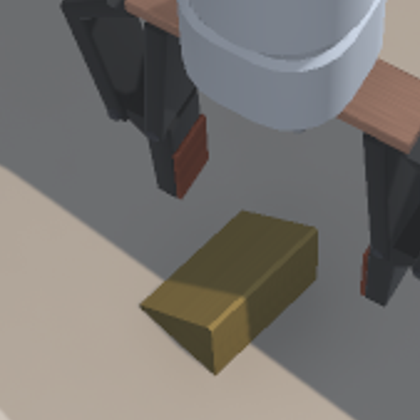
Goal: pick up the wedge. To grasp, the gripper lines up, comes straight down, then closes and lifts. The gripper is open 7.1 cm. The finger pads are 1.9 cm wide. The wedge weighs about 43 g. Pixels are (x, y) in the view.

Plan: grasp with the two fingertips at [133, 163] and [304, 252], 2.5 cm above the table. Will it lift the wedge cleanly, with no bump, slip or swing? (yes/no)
no
